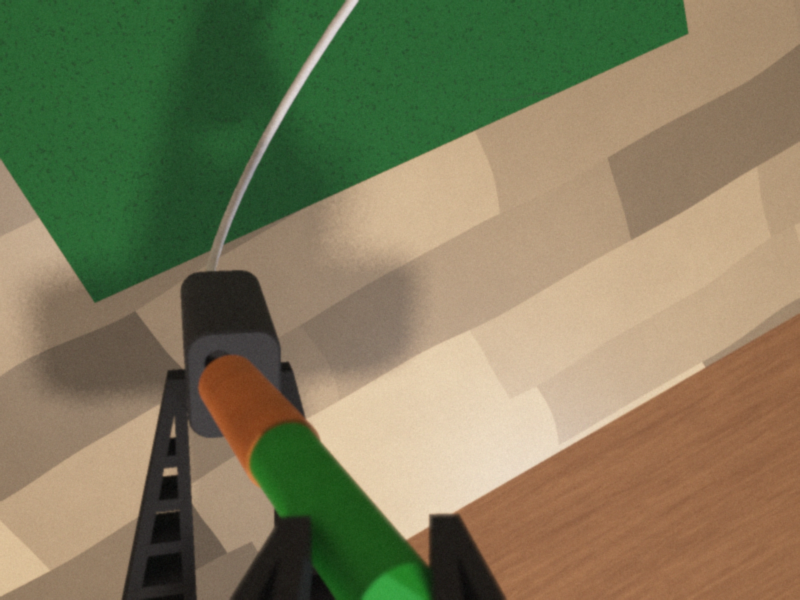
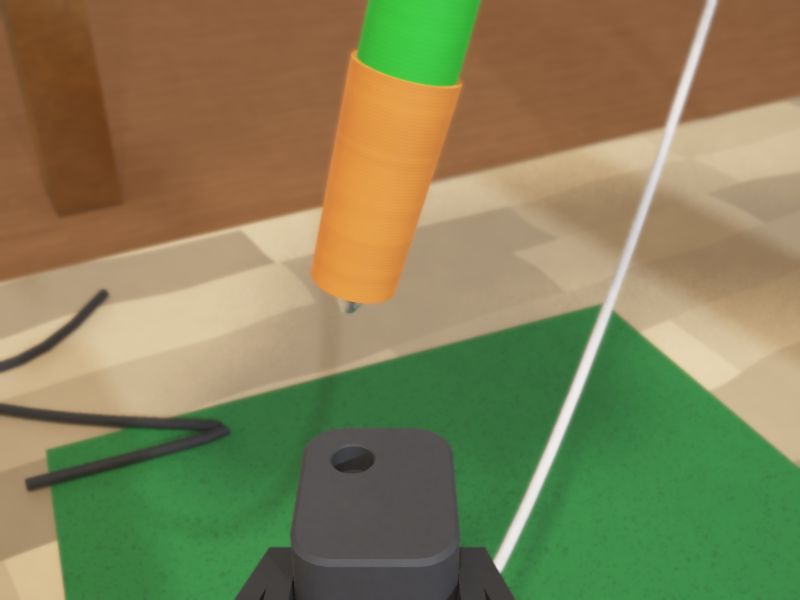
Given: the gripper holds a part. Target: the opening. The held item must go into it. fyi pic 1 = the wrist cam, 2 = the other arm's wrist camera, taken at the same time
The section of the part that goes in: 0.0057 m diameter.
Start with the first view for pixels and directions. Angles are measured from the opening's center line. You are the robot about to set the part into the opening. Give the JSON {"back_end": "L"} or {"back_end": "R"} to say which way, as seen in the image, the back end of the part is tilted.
{"back_end": "R"}
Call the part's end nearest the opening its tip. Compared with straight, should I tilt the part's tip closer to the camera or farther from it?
Farther from the camera.
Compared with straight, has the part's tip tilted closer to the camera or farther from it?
Closer to the camera.
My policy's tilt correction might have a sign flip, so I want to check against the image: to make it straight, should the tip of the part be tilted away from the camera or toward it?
The tip should be tilted away from the camera.
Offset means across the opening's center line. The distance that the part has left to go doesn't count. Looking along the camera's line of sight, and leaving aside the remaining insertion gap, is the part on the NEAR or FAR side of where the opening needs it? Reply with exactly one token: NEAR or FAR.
NEAR
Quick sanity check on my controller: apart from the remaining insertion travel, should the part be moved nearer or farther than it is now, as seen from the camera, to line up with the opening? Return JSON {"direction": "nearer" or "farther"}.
{"direction": "farther"}
